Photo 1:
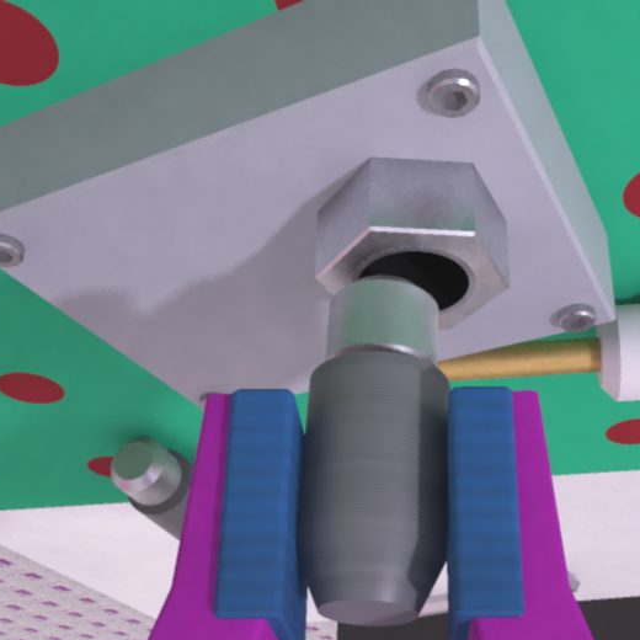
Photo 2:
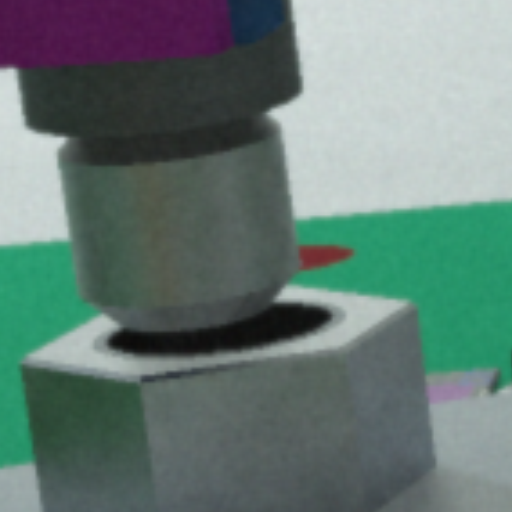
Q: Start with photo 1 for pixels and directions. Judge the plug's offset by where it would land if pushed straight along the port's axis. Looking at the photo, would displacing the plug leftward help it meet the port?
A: No
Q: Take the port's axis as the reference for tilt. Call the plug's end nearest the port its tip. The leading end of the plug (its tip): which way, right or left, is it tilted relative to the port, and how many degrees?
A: Right, 2°
